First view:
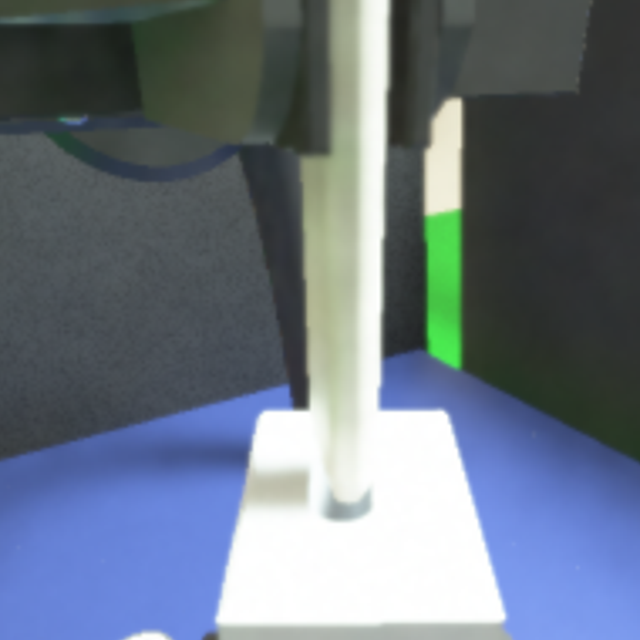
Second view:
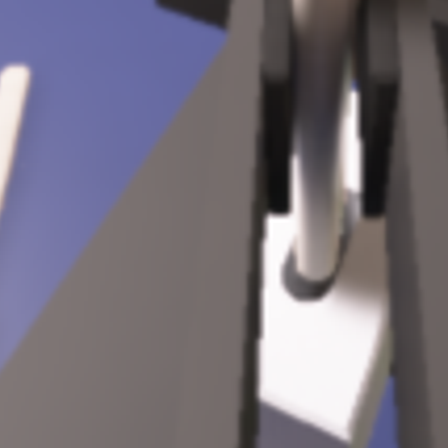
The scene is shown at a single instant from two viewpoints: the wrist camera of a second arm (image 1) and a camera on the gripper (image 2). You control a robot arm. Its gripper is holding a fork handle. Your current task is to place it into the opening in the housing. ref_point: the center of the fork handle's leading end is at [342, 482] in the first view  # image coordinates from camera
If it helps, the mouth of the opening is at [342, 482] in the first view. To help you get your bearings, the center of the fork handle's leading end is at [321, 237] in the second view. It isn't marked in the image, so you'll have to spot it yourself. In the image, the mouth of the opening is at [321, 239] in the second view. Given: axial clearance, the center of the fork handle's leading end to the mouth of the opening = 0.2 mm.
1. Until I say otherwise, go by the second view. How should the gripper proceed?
Twist the fork handle 13 deg clockwise, as seen from its tail end. Then slide it straight in.
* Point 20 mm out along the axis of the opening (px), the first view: [340, 296]
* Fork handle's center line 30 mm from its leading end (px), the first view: [339, 175]
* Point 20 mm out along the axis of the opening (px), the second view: [323, 155]
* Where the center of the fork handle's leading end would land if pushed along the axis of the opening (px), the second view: [321, 237]
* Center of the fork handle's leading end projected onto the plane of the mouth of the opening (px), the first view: [342, 483]
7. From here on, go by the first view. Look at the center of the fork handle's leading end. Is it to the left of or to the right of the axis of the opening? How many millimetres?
0.0 mm
